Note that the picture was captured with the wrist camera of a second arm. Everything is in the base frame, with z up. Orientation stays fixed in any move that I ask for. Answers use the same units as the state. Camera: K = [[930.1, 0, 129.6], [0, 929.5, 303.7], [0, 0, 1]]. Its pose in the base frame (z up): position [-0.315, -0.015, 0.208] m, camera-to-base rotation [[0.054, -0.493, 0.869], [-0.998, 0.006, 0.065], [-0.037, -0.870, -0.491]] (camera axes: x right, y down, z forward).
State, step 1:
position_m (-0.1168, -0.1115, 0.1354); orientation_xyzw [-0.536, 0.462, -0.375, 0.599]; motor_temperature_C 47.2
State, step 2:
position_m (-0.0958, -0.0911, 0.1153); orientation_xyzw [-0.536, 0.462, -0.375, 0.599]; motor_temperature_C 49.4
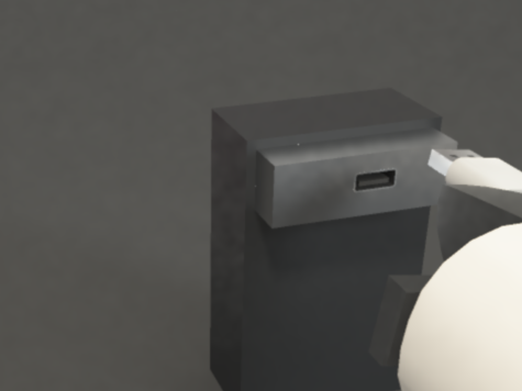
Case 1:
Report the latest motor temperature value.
49.4 C
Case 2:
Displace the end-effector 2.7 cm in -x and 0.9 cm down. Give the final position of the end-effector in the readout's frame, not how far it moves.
(-0.1228, -0.0911, 0.1063)
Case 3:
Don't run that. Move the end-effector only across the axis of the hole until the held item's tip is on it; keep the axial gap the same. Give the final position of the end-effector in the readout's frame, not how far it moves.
(-0.0983, -0.0830, 0.1011)
